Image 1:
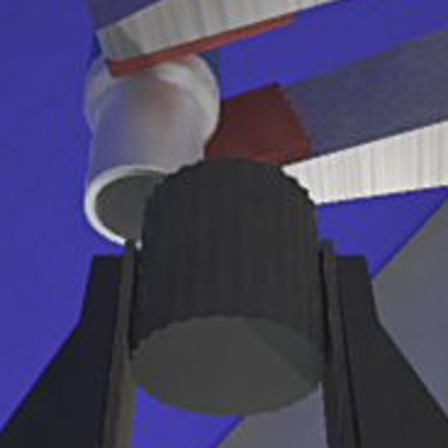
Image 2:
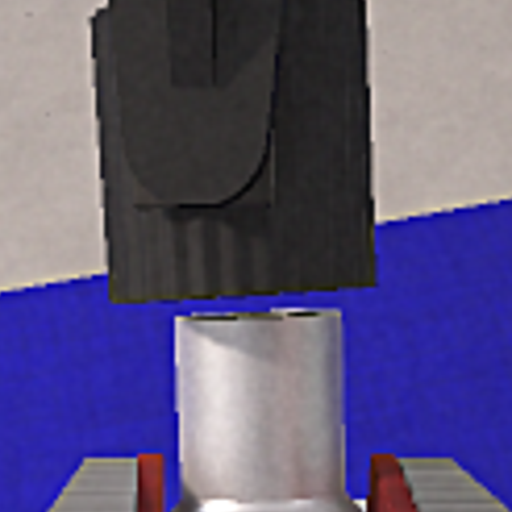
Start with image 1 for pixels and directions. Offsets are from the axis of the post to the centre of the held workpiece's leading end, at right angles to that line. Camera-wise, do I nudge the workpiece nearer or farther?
farther
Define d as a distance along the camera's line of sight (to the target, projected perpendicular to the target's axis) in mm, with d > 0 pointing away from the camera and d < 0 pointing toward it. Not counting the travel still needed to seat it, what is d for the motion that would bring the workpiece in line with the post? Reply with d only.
0.9
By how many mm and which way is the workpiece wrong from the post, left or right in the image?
11.2 mm right
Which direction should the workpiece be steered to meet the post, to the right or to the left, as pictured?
It should be steered to the left.
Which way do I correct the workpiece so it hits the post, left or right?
left
